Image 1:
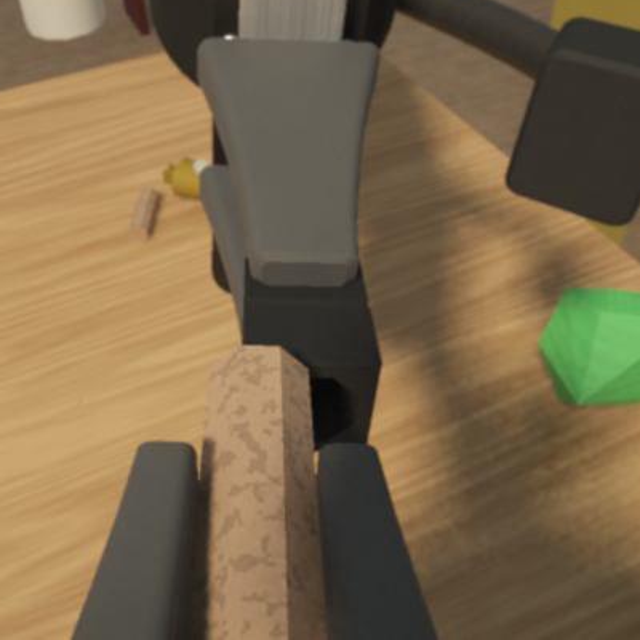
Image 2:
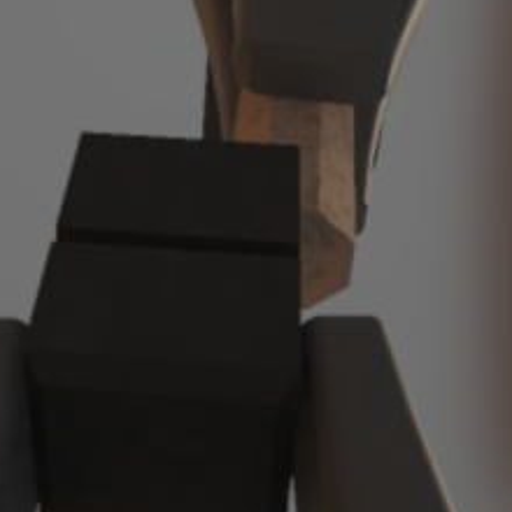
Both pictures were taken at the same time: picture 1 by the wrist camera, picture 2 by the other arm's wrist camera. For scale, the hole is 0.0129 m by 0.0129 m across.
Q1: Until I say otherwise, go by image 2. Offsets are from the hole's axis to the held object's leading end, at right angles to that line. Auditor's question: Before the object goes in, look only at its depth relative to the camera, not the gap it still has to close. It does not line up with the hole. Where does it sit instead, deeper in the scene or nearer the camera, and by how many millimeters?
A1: Deeper in the scene, 7.3 mm
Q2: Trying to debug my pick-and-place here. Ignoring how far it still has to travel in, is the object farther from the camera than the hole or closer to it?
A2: Farther
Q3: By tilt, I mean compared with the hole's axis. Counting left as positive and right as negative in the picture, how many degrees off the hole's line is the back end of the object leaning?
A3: -2°
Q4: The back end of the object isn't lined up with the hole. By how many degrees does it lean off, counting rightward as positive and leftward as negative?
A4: +2°
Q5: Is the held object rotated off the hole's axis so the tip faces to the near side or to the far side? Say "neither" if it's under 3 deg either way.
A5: neither
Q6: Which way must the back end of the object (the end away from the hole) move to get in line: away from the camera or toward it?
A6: Toward it
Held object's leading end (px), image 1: [258, 382]
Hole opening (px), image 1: [309, 410]
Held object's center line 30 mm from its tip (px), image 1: [255, 620]
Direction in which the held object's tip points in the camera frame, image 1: [0.01, -0.51, 0.86]
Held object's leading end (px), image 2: [285, 258]
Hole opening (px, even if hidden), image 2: [188, 216]
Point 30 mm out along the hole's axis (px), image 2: [211, 26]
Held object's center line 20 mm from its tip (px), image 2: [293, 127]
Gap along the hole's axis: 3.2 mm
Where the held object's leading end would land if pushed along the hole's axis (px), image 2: [284, 284]
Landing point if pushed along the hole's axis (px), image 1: [257, 364]
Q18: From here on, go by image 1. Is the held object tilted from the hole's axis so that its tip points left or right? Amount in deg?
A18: Right, 1 deg
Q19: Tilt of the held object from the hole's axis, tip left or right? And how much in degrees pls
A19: Right, 1 deg
